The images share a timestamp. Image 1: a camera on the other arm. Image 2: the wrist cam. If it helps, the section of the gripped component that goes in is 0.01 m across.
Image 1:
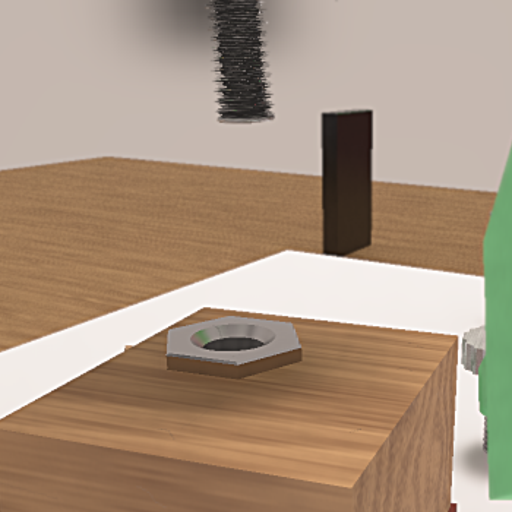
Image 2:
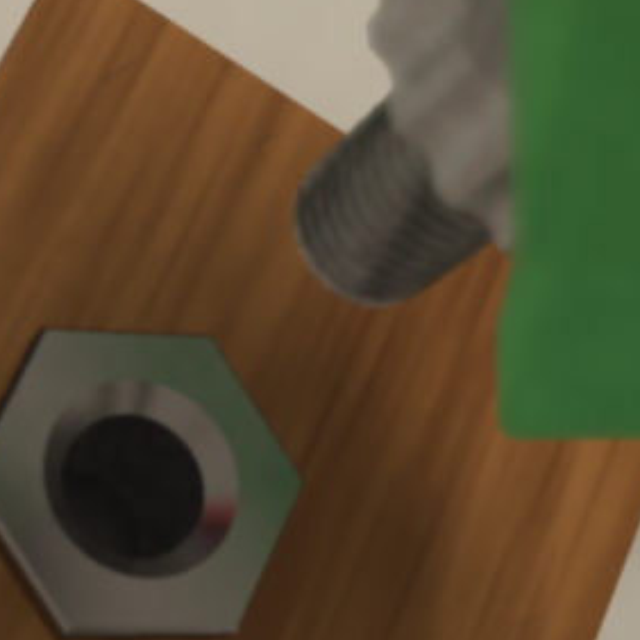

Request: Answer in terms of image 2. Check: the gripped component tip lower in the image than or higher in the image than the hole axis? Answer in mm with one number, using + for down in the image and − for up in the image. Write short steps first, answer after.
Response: Tip at [365, 229], hole at [142, 478]
Gap along the axis ≈ 38.6 mm
Pushed straight in, it lands at [153, 428]
Its miss has a component of 51.9 px up in the image
Scale that way ≈ 12.7 px/mm
Offset = 51.9 / 12.7 = 4.1 mm
Answer: -4.1
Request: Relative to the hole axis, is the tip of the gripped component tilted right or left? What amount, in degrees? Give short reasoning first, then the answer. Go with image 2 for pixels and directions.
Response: Tip at [365, 229]
10 mm back along its center line: [443, 167]
If it were straight, that would be at [440, 158]
The difference has a component of 3.0 px right
At about 16.66 px/mm, that's 3.0 / 16.66 = 0.2 mm
Its rear end leans asin(0.2 / 10) = 1° that way, so its tip points left
Answer: Left, 1°
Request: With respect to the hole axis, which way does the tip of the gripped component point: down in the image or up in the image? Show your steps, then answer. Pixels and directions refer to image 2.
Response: Tip at [365, 229]
10 mm back along its center line: [443, 167]
If it were straight, that would be at [440, 158]
The difference has a component of 7.9 px down in the image
At about 16.97 px/mm, that's 7.9 / 16.97 = 0.5 mm
Its rear end leans asin(0.5 / 10) = 3° that way, so its tip points up in the image
Answer: Up
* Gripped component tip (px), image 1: [246, 120]
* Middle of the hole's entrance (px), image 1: [233, 337]
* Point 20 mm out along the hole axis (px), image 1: [227, 229]
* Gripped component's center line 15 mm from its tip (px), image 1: [237, 24]
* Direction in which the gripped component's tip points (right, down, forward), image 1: [0.02, 0.93, 0.36]
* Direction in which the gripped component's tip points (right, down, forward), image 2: [-0.40, 0.14, 0.90]
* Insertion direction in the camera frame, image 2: [-0.39, 0.19, 0.90]
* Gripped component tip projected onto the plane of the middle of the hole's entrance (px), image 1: [255, 337]
